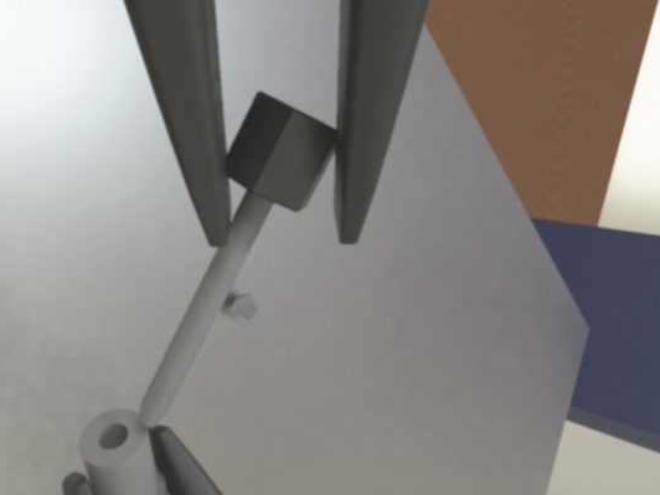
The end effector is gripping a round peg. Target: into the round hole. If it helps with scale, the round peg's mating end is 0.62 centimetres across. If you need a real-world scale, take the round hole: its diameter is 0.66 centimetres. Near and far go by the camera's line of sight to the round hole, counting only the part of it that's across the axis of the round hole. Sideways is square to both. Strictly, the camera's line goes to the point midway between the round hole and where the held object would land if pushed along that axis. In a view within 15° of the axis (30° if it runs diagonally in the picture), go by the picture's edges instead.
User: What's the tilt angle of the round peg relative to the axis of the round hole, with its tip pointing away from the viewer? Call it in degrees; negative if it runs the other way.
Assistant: -8
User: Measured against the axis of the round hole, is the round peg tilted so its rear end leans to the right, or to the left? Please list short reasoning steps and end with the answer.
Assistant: Tip at (147, 420)
50 mm back along its center line: (249, 218)
If it were straight, that would be at (106, 228)
The difference has a component of 148.4 px to the right
At about 5.32 px/mm, that's 148.4 / 5.32 = 27.9 mm
Its rear end leans asin(27.9 / 50) = 34° that way, so its tip points to the left
=> right
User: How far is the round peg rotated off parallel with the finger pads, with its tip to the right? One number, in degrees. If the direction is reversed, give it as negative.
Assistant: -28
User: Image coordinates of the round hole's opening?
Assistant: (113, 436)
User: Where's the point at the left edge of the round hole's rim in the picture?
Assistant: (97, 441)
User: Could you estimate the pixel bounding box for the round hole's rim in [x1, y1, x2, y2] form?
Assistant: [97, 423, 128, 449]
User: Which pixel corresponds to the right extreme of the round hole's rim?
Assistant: (128, 430)
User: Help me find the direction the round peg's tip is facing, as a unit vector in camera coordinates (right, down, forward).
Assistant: [-0.45, 0.88, 0.15]
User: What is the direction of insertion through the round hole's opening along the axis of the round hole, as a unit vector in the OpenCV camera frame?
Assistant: [0.03, 0.86, 0.51]
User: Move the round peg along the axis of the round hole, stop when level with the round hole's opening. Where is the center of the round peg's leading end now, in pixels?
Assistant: (149, 431)
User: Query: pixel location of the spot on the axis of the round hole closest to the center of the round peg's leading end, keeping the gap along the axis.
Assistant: (110, 425)
